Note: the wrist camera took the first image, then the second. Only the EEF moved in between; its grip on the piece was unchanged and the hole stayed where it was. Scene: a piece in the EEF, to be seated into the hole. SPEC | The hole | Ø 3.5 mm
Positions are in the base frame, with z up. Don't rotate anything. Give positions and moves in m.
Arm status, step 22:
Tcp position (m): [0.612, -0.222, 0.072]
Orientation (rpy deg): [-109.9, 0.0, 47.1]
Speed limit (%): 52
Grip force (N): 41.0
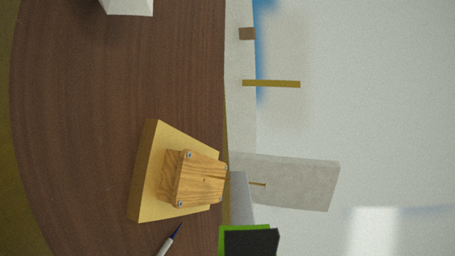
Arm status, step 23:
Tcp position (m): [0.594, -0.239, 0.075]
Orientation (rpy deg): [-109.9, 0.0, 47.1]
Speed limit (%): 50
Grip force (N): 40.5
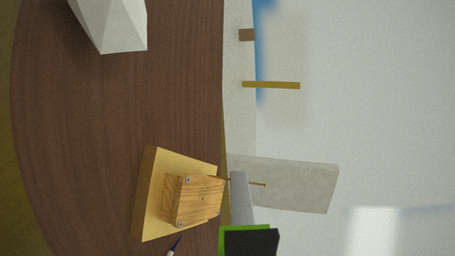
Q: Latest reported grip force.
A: 40.5 N
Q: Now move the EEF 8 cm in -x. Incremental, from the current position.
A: [-0.080, 0.000, 0.000]
